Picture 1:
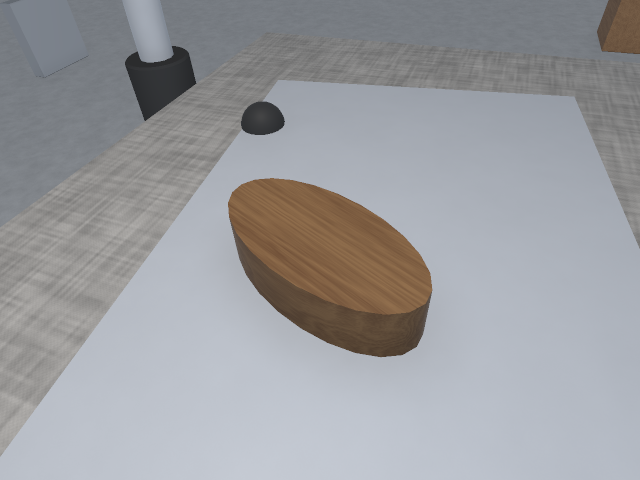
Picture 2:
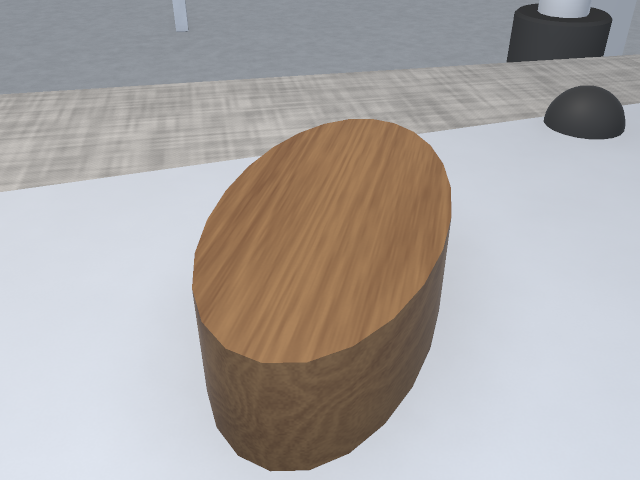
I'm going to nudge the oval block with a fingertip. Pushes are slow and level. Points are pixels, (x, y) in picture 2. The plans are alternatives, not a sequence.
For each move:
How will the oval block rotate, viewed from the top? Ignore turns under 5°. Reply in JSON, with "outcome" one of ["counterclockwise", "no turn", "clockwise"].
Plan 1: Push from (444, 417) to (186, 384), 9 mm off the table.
{"outcome": "clockwise"}
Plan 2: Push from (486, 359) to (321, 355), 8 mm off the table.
{"outcome": "clockwise"}
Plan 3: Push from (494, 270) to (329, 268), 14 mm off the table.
{"outcome": "no turn"}
